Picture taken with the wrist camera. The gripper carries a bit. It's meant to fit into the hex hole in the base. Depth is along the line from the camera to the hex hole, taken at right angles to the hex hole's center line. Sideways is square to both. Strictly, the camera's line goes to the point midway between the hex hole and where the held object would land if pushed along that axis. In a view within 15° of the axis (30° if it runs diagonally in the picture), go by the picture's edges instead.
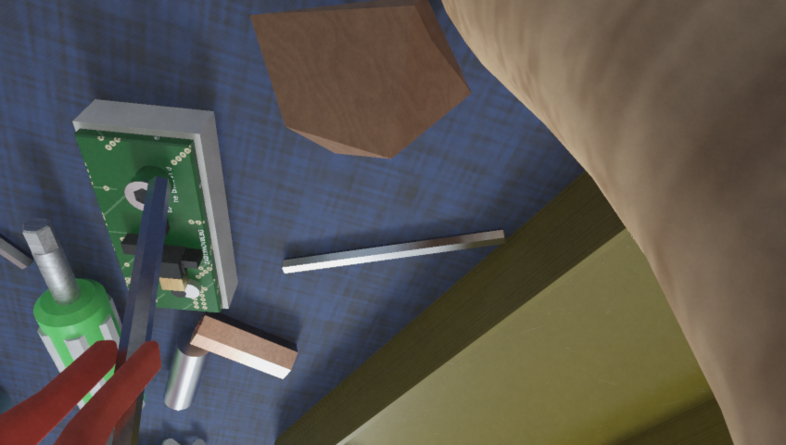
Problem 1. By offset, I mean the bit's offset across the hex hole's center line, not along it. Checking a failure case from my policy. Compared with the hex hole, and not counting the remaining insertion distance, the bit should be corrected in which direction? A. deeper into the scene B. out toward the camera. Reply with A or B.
A
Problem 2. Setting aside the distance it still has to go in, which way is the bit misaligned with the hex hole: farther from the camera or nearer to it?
Nearer
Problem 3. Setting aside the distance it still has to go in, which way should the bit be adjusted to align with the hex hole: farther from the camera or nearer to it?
Farther
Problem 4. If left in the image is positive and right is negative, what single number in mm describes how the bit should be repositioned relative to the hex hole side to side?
+1 mm
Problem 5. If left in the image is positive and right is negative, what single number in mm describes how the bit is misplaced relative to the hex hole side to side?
-1 mm
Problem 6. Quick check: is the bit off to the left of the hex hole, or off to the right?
It's off to the right.
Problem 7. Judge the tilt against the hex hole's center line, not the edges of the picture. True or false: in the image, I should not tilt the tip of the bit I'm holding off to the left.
True
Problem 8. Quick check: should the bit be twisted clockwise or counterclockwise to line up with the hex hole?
clockwise
